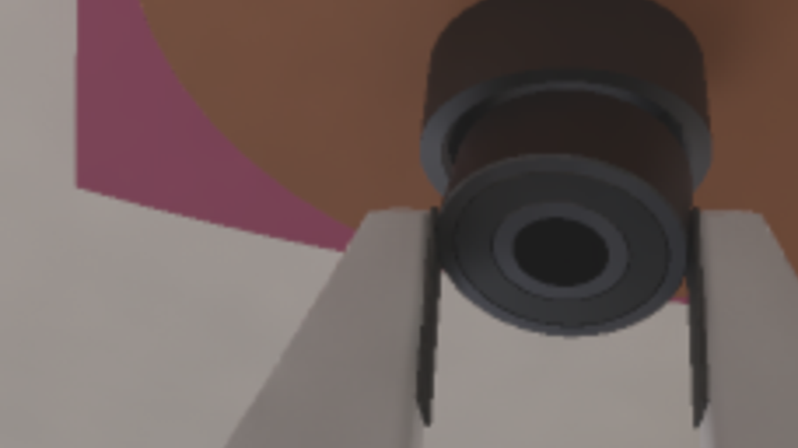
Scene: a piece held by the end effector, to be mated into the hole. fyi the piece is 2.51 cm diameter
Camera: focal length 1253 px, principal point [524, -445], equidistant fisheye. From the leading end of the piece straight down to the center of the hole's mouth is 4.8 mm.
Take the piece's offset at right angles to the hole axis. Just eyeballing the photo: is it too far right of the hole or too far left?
It's too far right.
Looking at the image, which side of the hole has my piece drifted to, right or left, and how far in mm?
Right, 0.8 mm
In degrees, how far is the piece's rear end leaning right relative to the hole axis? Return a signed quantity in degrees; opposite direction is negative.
-6
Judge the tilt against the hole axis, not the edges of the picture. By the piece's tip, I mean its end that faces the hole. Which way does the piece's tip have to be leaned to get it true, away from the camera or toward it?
Toward
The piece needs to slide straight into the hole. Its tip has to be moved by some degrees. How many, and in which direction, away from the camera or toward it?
16 degrees, toward the camera.
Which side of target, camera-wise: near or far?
Near.
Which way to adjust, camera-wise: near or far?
Far.
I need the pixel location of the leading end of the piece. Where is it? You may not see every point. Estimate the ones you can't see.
[573, 183]
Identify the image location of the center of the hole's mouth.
[566, 159]
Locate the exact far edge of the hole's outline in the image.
[565, 222]
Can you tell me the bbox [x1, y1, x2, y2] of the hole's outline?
[448, 87, 684, 222]
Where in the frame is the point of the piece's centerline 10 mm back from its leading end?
[562, 243]
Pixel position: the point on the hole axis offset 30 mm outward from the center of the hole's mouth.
[563, 401]
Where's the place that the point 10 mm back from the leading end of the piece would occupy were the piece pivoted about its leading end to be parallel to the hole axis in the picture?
[573, 261]
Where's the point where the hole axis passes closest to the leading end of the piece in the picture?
[565, 194]
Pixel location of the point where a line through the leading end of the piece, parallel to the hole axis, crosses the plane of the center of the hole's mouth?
[573, 148]
